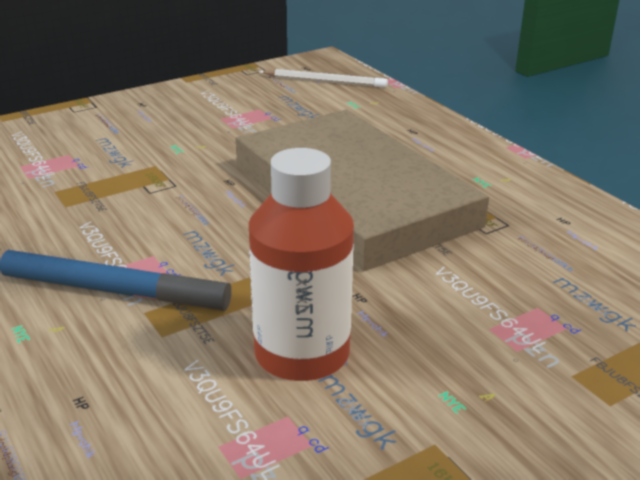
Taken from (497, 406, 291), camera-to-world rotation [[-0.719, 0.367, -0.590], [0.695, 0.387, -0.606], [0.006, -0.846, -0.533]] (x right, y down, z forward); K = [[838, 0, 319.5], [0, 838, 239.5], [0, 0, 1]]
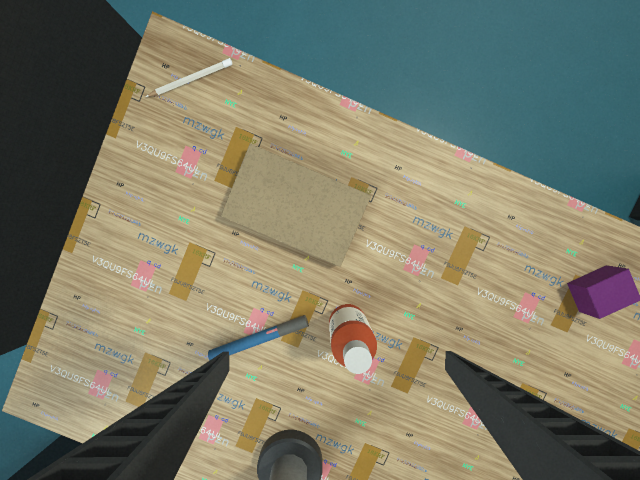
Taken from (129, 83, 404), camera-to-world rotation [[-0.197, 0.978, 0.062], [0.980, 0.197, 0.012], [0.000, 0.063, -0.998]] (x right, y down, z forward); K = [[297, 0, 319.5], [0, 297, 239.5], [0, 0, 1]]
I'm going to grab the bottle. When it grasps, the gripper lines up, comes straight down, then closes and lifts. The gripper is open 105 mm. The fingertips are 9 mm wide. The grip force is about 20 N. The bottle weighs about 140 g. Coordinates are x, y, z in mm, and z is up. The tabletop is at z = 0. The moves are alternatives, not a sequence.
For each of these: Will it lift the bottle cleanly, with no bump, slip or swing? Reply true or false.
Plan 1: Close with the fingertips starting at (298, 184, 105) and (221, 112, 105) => true
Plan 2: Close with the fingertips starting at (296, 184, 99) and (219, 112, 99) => true
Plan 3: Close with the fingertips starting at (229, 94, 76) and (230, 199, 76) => false
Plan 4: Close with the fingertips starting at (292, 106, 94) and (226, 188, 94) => true
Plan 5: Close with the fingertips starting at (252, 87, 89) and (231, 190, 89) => false
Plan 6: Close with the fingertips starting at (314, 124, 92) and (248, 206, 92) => false
